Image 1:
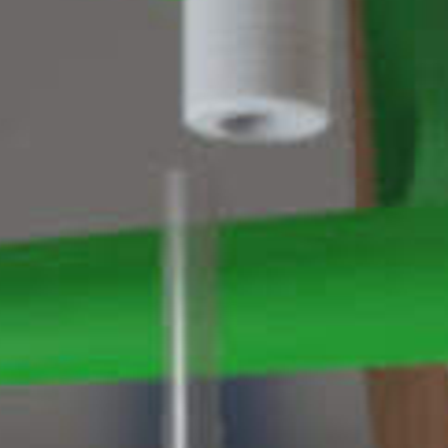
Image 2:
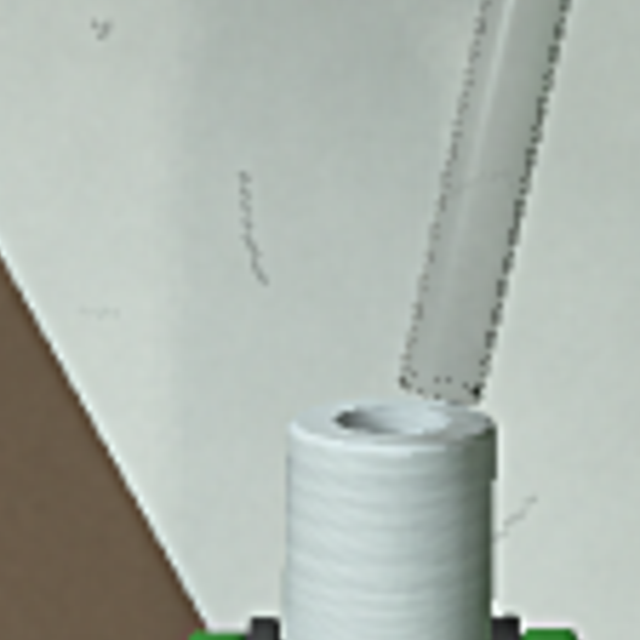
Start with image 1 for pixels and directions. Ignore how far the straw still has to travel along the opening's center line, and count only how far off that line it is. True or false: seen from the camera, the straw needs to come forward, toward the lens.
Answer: True
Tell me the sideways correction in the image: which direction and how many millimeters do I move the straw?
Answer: Right, 6.4 mm
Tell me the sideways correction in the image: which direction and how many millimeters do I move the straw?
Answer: Right, 6.4 mm
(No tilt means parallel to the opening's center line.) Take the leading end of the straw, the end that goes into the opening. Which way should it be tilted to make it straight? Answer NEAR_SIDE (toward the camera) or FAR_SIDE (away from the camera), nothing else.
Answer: FAR_SIDE
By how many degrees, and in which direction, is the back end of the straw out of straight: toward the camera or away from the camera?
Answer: 11°, away from the camera
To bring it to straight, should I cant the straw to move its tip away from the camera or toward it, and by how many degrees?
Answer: Tip away from the camera, 11°
